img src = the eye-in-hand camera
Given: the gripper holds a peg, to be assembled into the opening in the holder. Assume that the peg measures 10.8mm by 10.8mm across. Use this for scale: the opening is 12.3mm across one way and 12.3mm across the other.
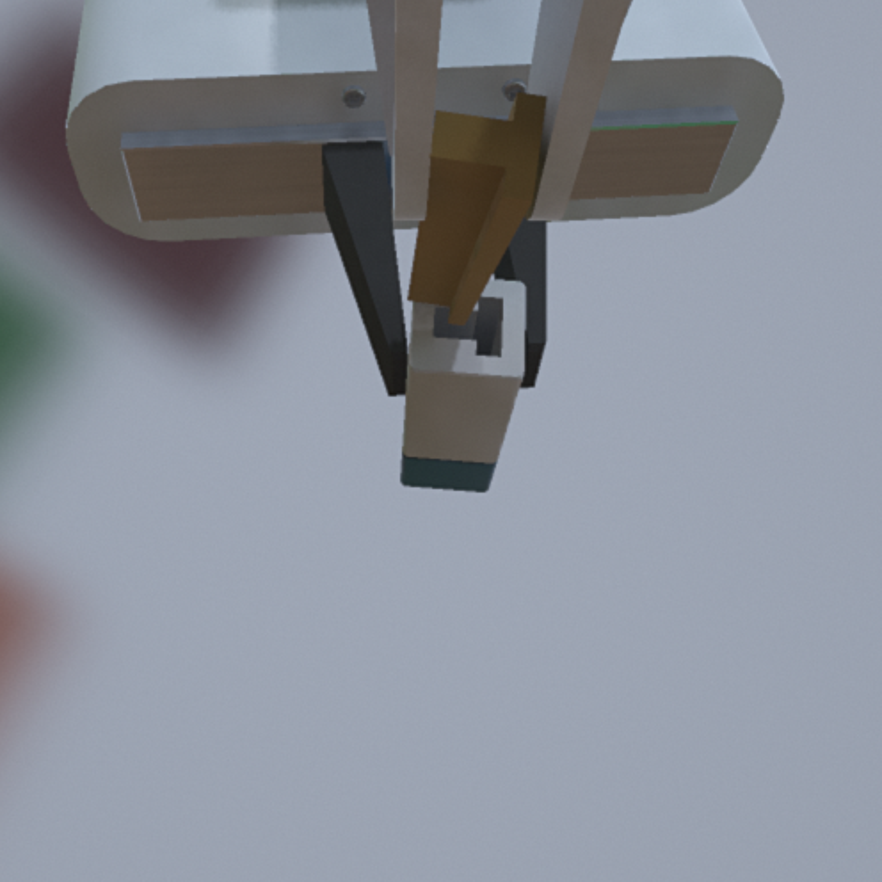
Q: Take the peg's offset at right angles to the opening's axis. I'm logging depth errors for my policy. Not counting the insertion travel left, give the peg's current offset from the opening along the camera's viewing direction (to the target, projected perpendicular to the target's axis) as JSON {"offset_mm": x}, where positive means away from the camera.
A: {"offset_mm": 4.5}

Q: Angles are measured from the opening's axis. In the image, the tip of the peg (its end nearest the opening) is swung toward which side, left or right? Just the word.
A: left

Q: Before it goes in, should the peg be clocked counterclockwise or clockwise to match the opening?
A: counterclockwise

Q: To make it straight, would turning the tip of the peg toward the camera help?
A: Yes

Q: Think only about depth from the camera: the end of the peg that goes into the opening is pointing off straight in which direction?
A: Away from the camera

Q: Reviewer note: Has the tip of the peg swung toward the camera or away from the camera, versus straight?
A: The tip has swung 21.2° away from the camera.

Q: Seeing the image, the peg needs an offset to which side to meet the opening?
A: The right
